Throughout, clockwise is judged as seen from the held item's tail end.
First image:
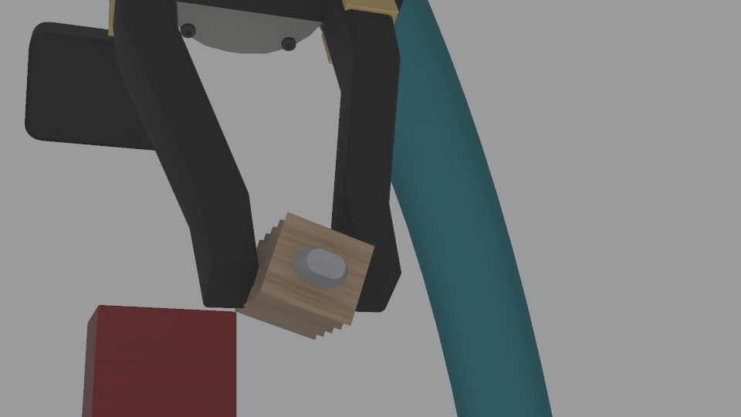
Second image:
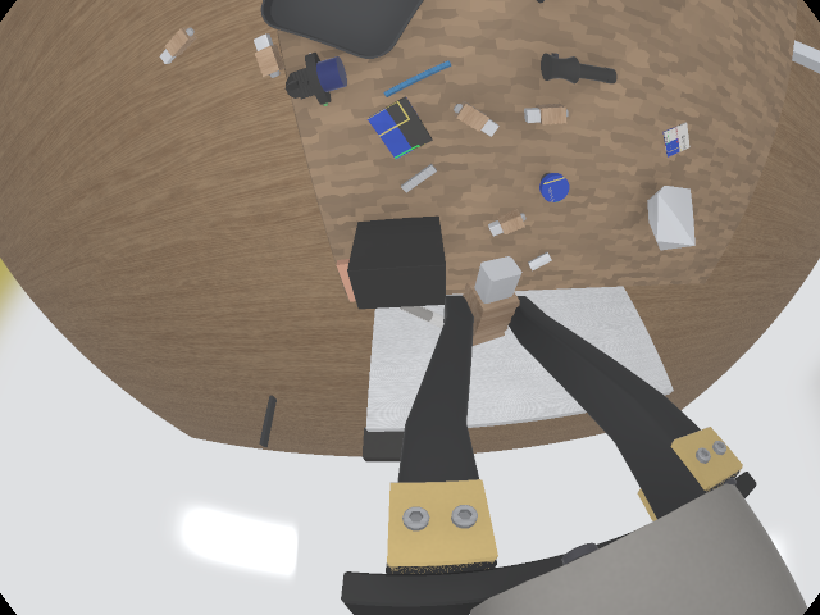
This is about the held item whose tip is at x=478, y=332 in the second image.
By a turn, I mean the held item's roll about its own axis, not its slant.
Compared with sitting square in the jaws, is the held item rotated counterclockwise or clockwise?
counterclockwise

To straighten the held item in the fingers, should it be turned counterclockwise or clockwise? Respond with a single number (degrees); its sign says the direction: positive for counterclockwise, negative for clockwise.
-18
